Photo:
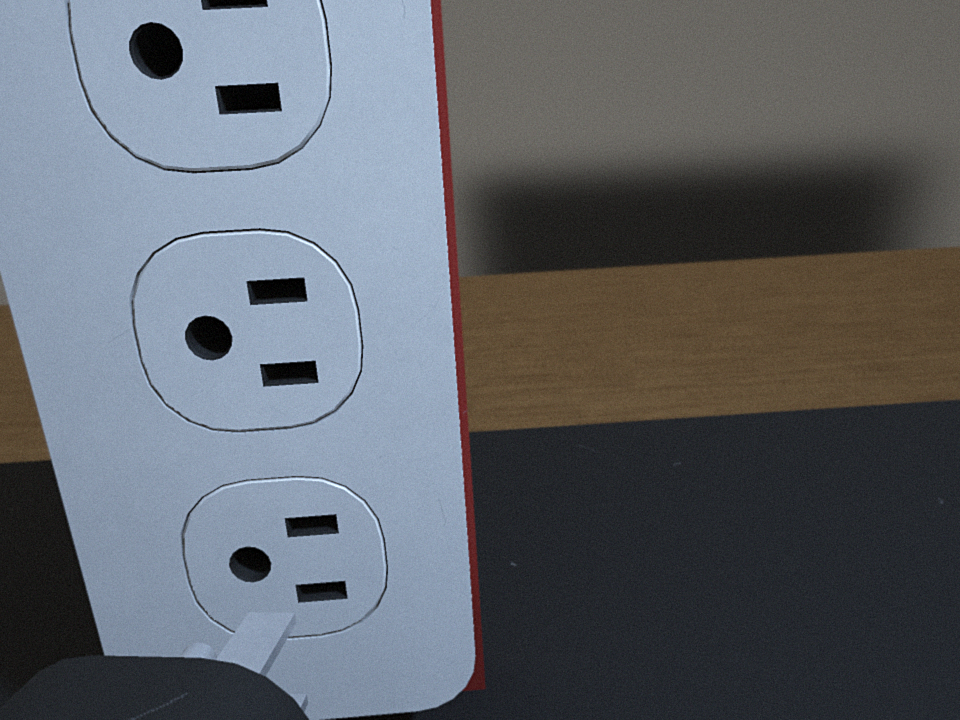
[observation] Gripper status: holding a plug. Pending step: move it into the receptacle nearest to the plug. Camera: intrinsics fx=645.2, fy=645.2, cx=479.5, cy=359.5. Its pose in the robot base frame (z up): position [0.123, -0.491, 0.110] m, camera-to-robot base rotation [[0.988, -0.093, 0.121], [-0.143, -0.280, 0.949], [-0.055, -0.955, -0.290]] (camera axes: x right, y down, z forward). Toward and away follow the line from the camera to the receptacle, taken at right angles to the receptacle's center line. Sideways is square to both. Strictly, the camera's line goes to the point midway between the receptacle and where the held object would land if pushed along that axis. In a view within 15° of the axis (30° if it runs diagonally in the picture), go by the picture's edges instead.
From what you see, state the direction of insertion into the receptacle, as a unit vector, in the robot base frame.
[0.09, 1.00, 0.00]

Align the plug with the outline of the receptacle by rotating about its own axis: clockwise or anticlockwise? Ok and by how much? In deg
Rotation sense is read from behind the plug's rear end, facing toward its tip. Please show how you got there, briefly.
Across its tip, its midline runs from (186, 654) to (302, 657)
Matched to the receptacle, that would run from (186, 654) to (302, 657)
So it's rolled about 0°
=> 0°

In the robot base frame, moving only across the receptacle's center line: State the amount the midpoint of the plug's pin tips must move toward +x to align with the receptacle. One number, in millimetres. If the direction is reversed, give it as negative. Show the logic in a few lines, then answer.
Move to the right ≈ 0.6 mm, along [0.89, -0.08, -0.45]
Move further from the camera ≈ -0.6 mm, along [-0.45, 0.04, -0.89]
x: 0.6 × 0.89 + -0.6 × -0.45 = 0.8 mm
=> 0.8

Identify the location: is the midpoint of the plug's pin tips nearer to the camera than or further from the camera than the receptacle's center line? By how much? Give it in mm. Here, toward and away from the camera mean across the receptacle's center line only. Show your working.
Tip at (243, 655), receptacle at (285, 561)
Gap along the axis ≈ 21.2 mm
Pushed straight in, it lands at (281, 563)
Its miss has a component of 3.0 px further from the camera
Scale that way ≈ 5.23 px/mm
Offset = 3.0 / 5.23 = 0.6 mm
=> 0.6 mm further

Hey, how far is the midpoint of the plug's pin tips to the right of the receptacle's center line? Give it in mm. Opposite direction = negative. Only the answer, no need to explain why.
-0.6

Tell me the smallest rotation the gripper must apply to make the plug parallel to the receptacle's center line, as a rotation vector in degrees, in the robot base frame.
[2, 0, 8]

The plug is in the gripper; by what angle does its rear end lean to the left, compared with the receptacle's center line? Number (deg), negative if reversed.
9

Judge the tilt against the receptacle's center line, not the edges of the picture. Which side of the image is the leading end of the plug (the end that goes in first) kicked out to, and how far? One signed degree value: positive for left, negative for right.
-9°
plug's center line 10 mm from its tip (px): (206, 713)
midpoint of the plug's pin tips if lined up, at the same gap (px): (249, 653)
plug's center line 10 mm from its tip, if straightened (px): (219, 716)
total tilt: 9°
